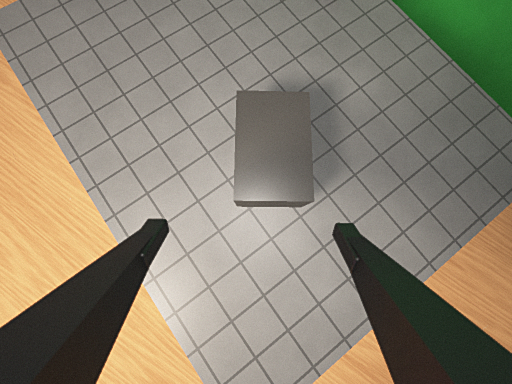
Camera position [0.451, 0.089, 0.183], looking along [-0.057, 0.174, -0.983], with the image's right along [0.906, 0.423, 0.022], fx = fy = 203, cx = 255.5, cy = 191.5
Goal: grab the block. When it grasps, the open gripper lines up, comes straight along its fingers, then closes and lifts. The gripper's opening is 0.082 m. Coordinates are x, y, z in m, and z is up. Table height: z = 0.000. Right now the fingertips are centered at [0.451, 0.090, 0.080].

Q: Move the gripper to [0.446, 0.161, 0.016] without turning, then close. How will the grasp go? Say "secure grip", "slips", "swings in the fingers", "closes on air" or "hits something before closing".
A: secure grip

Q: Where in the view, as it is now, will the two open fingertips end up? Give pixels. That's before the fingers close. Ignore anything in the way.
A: [234, 150] and [328, 152]
